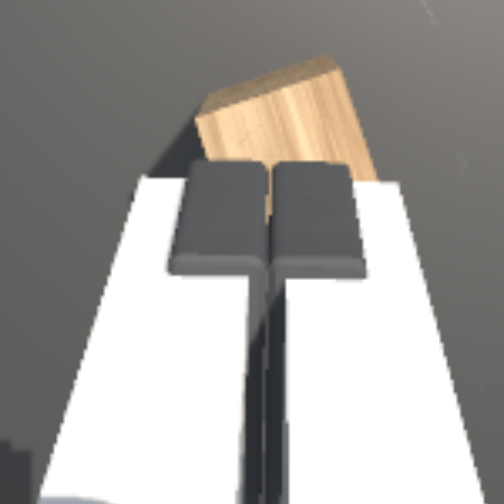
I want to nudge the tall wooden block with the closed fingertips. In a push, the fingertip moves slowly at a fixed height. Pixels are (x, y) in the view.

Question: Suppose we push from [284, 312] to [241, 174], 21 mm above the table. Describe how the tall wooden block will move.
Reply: It slides, and turns clockwise by about 35° (seen from above).
